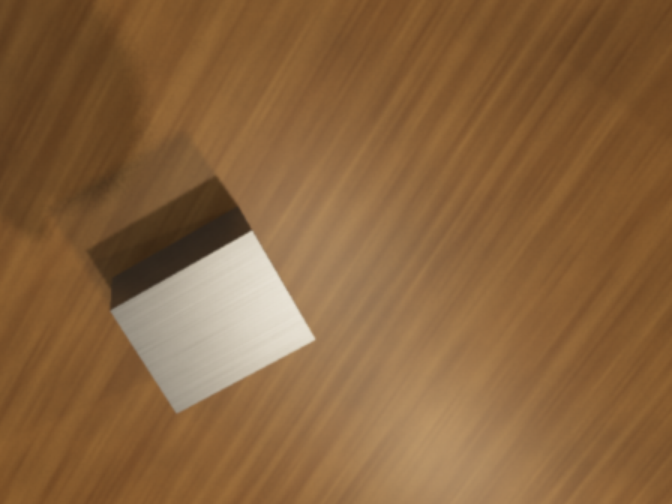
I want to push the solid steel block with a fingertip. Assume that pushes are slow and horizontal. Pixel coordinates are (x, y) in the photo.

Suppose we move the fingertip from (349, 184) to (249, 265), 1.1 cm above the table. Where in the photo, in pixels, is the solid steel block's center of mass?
(208, 307)

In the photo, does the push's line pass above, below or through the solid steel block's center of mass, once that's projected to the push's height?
Through it

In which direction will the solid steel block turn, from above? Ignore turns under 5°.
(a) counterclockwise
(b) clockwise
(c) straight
c
